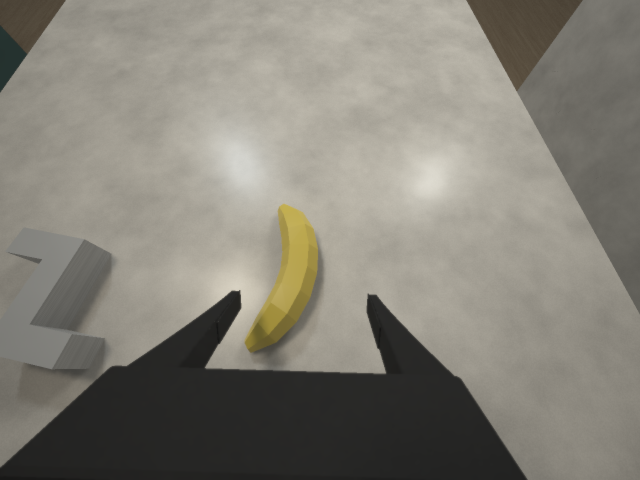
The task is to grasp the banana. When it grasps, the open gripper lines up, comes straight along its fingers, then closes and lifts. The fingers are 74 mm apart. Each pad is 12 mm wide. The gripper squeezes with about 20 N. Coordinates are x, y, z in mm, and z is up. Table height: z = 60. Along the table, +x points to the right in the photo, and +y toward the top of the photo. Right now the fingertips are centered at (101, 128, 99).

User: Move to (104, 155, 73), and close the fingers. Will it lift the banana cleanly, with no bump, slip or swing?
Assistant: Yes.

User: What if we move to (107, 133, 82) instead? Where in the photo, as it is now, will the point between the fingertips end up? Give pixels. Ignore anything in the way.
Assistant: (314, 297)

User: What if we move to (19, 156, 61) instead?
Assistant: (199, 274)

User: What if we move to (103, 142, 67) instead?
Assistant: (310, 289)

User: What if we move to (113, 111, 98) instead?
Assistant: (324, 330)

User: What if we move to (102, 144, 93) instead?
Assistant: (307, 277)

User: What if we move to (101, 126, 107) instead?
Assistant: (302, 300)

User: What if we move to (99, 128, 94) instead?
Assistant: (300, 302)

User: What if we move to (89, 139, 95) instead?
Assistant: (285, 284)
